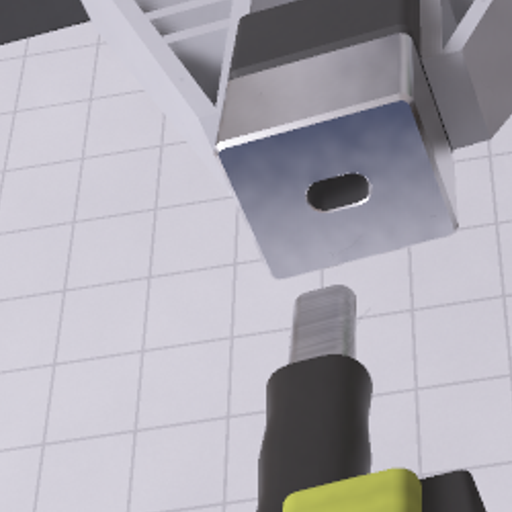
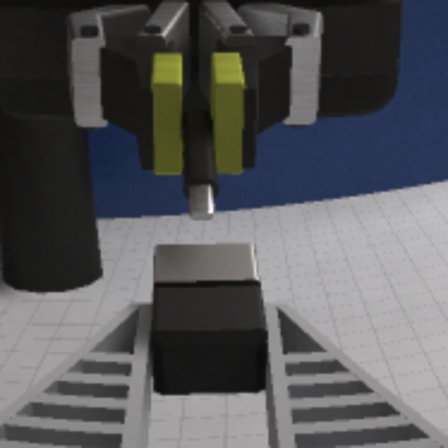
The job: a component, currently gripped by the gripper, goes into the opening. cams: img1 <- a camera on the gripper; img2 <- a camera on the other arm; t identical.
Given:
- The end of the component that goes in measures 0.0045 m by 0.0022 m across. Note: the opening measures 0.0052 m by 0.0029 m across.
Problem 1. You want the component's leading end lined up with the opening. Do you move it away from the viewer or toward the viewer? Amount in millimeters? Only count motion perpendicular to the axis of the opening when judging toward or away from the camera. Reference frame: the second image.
away, 1.5 mm
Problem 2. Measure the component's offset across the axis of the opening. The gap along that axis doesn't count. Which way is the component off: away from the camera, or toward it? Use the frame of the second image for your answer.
toward
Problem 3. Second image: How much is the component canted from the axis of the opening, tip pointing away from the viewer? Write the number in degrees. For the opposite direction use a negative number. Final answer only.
0
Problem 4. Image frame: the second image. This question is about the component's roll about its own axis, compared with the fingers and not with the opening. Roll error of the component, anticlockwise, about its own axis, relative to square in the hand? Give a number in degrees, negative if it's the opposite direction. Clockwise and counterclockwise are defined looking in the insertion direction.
0
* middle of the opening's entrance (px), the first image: (338, 192)
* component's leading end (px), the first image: (325, 299)
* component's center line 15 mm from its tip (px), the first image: (315, 448)
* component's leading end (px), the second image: (202, 216)
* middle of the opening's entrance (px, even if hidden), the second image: (204, 274)
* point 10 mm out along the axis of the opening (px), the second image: (203, 241)
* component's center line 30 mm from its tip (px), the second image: (198, 139)
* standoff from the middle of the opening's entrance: 15.8 mm
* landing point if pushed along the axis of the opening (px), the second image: (204, 267)
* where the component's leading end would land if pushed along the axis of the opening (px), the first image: (332, 177)
